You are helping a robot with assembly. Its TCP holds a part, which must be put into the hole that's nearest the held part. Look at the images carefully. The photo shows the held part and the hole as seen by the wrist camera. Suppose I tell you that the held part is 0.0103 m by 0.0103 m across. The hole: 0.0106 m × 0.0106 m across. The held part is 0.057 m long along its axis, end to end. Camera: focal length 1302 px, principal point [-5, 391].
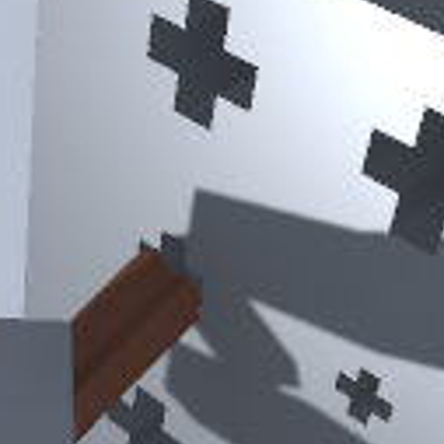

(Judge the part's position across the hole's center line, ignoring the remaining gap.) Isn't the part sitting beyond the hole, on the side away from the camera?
No

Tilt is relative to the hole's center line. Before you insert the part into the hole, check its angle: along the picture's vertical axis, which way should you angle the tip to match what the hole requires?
Down

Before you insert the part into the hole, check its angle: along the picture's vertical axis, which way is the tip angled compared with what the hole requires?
Up

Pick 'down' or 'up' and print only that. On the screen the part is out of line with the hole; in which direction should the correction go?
up

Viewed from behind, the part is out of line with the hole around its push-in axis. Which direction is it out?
Counterclockwise

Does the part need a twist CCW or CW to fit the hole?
It needs a 29° twist CW.

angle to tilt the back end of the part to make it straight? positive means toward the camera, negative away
+17°

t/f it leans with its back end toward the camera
false
